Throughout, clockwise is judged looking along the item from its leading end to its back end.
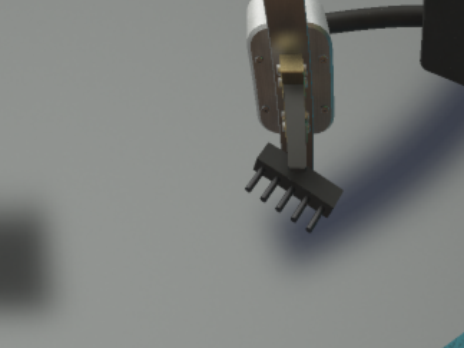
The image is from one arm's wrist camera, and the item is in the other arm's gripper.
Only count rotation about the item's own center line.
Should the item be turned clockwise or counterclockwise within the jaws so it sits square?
Counterclockwise
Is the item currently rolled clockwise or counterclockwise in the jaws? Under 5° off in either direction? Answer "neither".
Clockwise
